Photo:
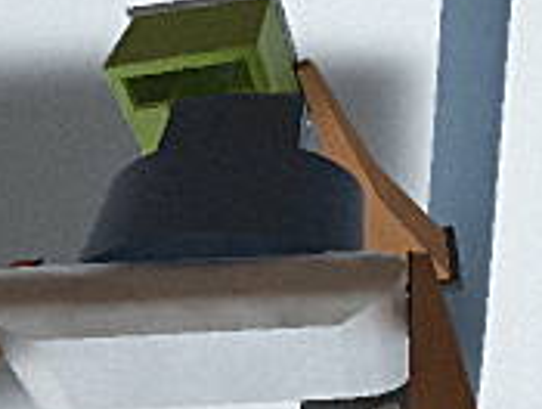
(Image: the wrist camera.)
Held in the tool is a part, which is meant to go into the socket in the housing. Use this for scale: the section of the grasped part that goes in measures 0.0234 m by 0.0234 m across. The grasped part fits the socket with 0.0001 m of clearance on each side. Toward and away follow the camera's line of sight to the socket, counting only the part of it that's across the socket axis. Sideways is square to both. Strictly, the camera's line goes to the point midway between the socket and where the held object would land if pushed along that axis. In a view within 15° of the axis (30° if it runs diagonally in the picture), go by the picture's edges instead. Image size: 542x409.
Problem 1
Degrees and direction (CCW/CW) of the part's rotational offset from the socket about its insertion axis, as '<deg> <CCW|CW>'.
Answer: 8 CW

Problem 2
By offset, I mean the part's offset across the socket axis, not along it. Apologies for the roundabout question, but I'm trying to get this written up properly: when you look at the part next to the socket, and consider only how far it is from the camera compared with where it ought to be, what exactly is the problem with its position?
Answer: It's too close to the camera

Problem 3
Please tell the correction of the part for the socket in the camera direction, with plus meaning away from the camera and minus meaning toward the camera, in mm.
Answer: +4.5 mm

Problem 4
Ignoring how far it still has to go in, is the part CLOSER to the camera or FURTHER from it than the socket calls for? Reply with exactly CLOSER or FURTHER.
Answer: CLOSER

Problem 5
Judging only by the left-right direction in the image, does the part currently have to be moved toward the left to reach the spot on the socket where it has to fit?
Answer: Yes

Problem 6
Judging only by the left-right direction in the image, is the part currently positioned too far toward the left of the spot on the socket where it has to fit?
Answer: No

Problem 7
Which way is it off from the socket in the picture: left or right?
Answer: Right

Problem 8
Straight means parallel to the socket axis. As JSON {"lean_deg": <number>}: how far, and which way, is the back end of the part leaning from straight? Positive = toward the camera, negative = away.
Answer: {"lean_deg": -4}
